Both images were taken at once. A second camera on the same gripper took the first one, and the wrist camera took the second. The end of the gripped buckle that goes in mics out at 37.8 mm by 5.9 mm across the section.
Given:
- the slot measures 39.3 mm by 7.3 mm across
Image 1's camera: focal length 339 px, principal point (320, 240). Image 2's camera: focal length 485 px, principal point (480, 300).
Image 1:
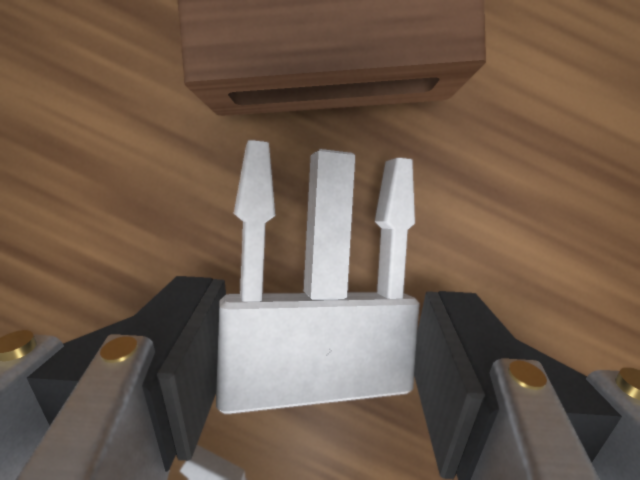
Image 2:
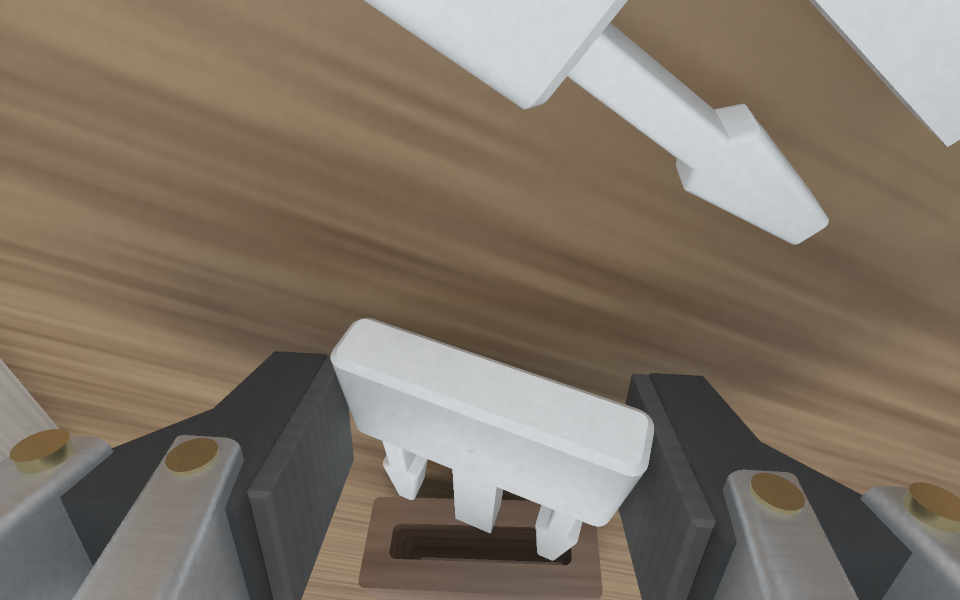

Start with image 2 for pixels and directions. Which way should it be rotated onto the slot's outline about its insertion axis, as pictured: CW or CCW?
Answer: CCW

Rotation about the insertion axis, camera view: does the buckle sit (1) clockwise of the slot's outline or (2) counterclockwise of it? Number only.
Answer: 1

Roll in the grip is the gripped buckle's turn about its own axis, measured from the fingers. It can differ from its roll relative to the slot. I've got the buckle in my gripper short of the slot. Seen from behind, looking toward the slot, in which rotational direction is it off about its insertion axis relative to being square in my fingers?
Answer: Clockwise

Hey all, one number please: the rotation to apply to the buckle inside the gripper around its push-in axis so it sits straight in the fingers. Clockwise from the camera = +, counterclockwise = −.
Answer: -18°

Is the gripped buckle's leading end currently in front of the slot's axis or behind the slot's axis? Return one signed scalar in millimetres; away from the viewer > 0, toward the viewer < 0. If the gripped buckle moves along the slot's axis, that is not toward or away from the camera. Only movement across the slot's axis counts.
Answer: 2.5

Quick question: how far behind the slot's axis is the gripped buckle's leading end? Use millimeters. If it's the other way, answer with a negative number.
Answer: 2.5

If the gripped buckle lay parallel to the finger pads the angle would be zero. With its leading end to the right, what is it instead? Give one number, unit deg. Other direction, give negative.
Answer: 0

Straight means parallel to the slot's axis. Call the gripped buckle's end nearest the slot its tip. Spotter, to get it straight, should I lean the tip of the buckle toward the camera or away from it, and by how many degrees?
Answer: Toward the camera, 3°
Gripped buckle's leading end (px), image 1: (332, 153)
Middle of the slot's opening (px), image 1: (332, 92)
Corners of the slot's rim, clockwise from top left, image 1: (225, 92), (442, 76), (429, 92), (236, 105)
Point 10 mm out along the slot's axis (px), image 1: (335, 144)
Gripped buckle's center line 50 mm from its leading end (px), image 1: (319, 392)
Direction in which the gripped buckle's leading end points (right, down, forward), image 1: [0.05, -1.00, -0.06]
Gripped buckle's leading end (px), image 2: (478, 512)
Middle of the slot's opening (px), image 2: (479, 543)
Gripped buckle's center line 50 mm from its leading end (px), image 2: (484, 385)
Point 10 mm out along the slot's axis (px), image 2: (474, 529)
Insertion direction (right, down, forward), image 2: [0.09, 0.66, 0.75]
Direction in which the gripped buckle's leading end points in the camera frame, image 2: [-0.02, 0.65, 0.76]
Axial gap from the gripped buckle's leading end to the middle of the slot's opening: 10.9 mm
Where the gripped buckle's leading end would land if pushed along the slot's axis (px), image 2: (483, 528)
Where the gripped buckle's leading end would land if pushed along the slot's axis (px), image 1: (329, 98)
